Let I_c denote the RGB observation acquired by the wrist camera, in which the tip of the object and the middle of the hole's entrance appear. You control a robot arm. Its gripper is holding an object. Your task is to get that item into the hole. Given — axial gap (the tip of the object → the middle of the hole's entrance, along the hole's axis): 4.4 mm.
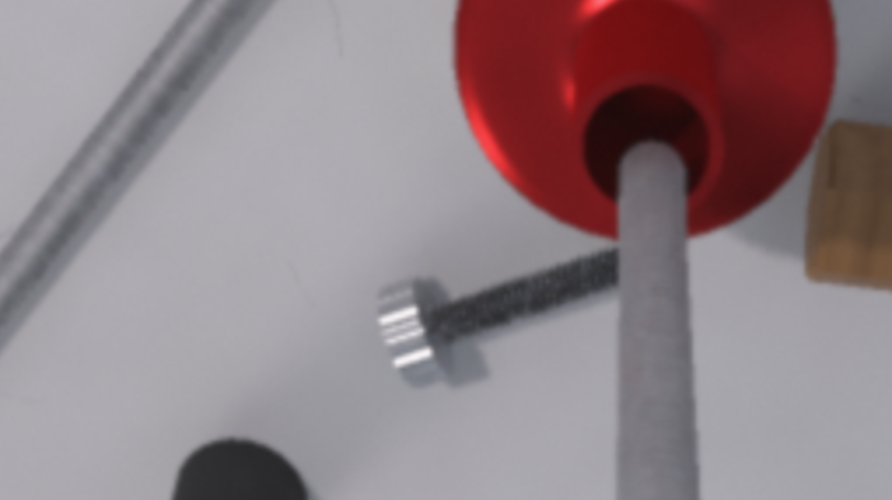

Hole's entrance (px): (646, 148)
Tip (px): (652, 173)
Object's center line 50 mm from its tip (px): (655, 344)
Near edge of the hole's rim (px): (645, 84)
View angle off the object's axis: 20.8°
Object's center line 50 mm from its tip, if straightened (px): (654, 344)
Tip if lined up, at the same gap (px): (646, 161)

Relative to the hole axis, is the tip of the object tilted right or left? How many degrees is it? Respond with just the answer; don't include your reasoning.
Left, 0.1°

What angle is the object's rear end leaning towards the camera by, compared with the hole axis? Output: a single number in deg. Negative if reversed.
0.0

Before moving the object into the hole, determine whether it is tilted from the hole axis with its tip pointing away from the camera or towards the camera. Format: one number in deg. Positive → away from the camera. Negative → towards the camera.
0.0

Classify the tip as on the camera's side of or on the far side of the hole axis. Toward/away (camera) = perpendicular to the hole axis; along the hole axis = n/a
Far side

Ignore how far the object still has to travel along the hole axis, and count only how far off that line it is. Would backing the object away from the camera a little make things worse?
Yes

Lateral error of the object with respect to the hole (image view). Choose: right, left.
Right

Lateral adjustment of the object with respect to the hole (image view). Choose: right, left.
Left
